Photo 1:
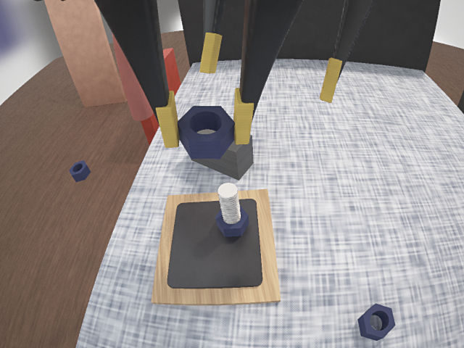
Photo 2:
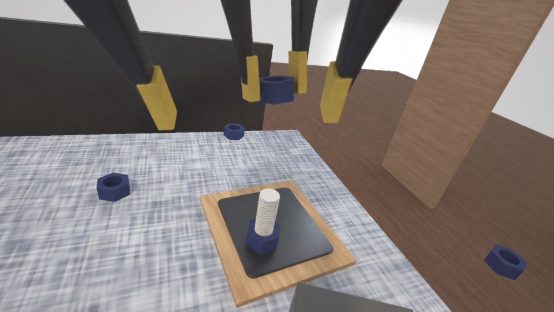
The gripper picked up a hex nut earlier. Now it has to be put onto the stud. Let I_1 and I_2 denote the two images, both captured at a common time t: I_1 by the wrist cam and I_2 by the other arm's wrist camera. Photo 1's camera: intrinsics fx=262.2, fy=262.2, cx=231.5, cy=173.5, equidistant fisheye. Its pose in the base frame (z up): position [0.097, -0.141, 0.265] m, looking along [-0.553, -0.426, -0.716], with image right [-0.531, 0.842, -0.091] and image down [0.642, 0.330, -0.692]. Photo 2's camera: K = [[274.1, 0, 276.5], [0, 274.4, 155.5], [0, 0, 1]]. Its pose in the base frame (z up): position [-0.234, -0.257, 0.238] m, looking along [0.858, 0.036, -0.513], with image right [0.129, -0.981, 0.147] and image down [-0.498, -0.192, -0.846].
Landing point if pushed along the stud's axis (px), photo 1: (221, 213)
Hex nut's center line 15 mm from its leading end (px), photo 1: (205, 124)
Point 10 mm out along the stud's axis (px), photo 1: (226, 182)
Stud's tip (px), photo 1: (227, 189)
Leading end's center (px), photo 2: (275, 99)
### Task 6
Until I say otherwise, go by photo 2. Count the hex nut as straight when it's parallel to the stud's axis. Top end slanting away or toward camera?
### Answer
away
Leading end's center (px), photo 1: (206, 140)
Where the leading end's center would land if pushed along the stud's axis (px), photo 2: (263, 176)
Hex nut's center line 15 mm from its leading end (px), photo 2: (274, 81)
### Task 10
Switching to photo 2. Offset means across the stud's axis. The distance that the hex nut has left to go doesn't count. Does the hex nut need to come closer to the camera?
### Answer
Yes.
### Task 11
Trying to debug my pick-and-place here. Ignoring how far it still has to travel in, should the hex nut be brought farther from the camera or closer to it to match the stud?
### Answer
Closer
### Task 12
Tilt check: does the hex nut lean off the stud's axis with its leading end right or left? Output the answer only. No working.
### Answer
Right
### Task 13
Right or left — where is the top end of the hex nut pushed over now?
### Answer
It is pushed over to the left.
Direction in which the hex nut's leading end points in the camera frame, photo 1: [-0.03, 0.57, 0.82]
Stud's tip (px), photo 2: (269, 194)
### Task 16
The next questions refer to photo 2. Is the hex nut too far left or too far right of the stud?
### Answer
left
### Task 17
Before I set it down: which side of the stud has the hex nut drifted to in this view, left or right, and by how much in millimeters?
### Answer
Left, 8.6 millimeters
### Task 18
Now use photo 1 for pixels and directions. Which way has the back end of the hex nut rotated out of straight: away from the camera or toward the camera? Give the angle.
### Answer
Toward the camera, 10°
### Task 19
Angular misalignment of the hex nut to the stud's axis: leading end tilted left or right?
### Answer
Left
